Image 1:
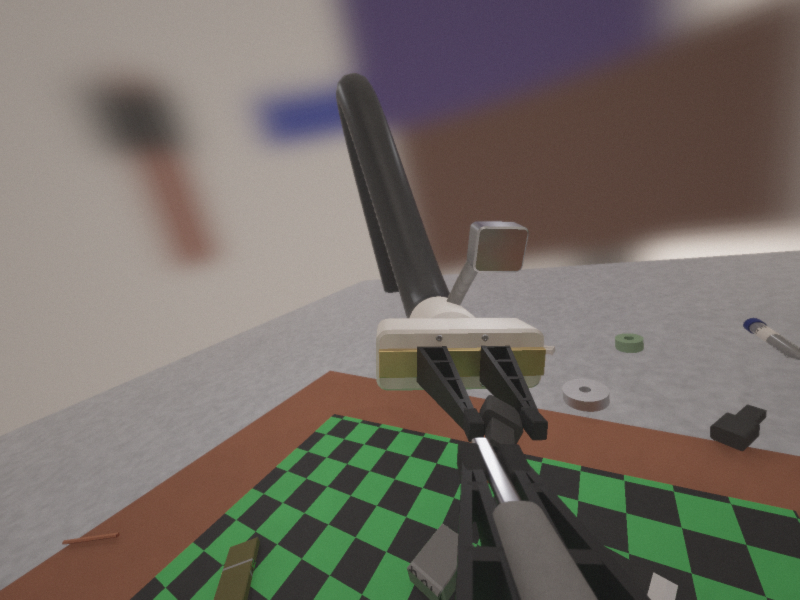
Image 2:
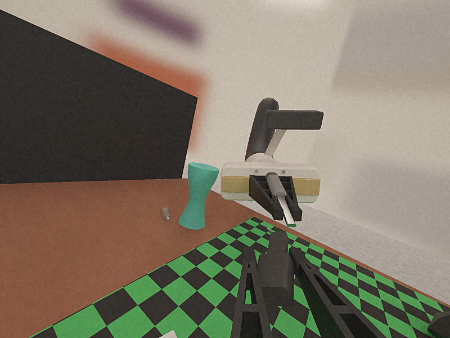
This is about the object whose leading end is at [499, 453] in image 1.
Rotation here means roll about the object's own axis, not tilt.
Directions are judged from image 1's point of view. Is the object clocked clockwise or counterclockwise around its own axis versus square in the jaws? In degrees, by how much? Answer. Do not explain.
clockwise, 26°
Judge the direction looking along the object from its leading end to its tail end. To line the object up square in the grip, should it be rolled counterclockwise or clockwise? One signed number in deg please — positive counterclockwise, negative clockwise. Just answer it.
26
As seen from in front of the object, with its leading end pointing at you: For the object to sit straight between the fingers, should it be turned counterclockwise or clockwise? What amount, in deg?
counterclockwise, 26°
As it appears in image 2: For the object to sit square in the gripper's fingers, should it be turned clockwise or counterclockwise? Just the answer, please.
clockwise
